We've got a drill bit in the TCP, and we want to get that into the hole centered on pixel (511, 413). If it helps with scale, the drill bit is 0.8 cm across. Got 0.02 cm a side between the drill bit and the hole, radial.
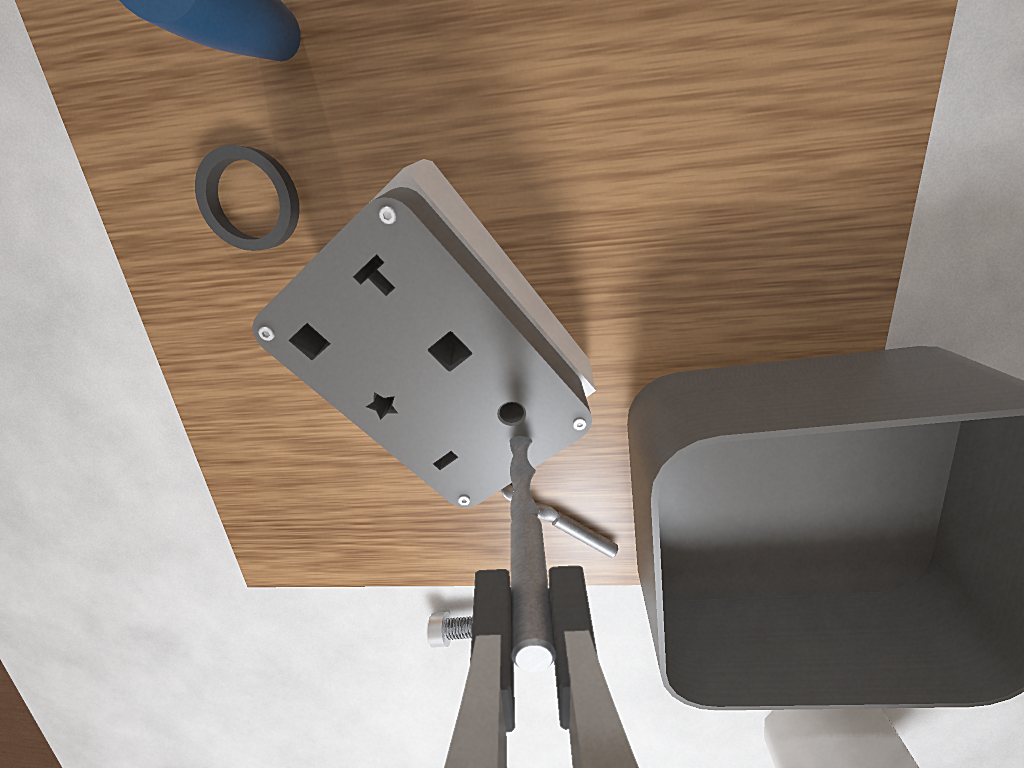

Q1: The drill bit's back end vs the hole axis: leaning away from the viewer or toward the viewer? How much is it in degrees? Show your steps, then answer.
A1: If it were straight, the drill bit would be seen about 36° from end-on
It's seen about 27° from end-on
Its back end leans 36 - 27 = 9° toward the viewer, so its leading end points away from the viewer
So: 9° toward

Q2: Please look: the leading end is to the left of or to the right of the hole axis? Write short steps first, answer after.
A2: Leading end at [521, 440], hole at [511, 413]
Gap along the axis ≈ 0.4 mm
Pushed straight in, it lands at [521, 439]
Its miss has a component of 8.2 px to the right
Scale that way ≈ 2.92 px/mm
Offset = 8.2 / 2.92 = 2.8 mm
So: right

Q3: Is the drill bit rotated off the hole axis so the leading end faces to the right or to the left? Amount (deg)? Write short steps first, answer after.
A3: Leading end at [521, 440]
50 mm back along its center line: [526, 533]
If it were straight, that would be at [527, 557]
The difference has a component of 0.0 px to the right
At about 3.99 px/mm, that's 0.0 / 3.99 = 0.0 mm
Its back end leans asin(0.0 / 50) = 0° that way
So: 0°

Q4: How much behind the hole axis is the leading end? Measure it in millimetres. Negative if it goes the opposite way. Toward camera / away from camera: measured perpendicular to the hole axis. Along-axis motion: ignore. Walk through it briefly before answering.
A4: Leading end at [521, 440], hole at [511, 413]
Gap along the axis ≈ 0.4 mm
Pushed straight in, it lands at [521, 439]
Its miss has a component of 26.5 px away from the viewer
Scale that way ≈ 2.41 px/mm
Offset = 26.5 / 2.41 = 11.0 mm
So: 11.0
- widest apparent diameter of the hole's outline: 25 px
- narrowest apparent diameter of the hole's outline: 21 px
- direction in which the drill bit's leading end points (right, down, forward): [-0.01, -0.34, 0.94]
